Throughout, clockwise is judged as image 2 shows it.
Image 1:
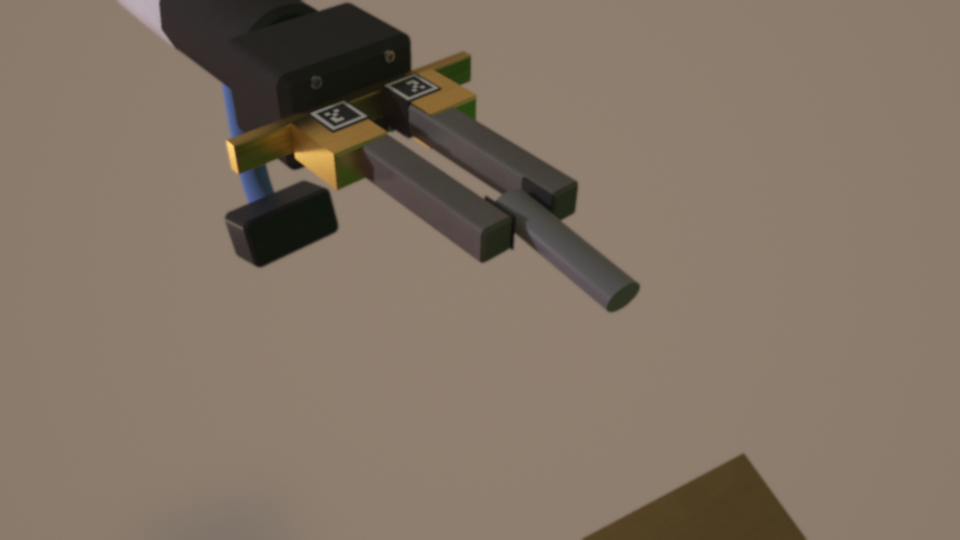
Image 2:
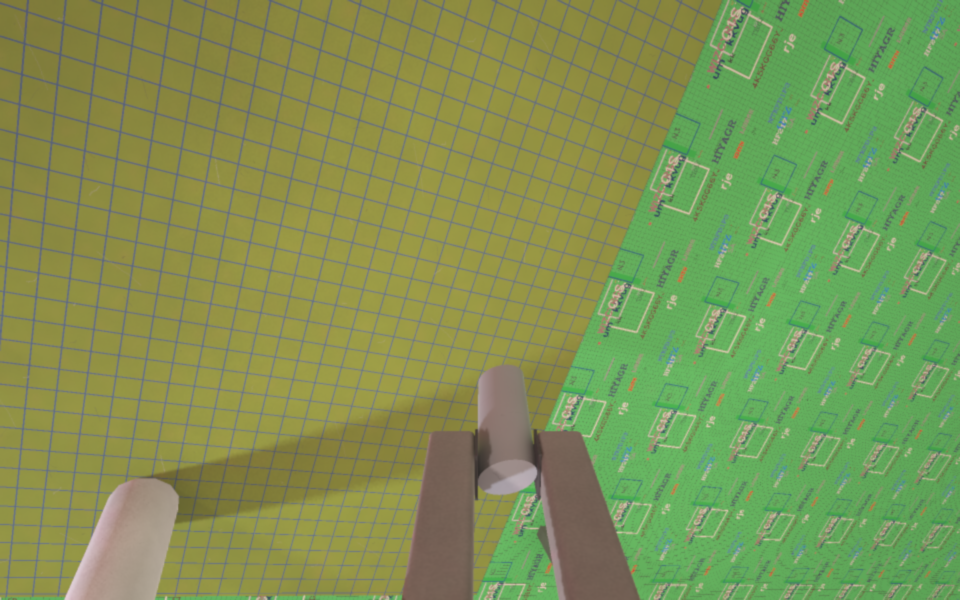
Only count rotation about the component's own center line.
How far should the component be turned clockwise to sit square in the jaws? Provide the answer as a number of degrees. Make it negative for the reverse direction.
20
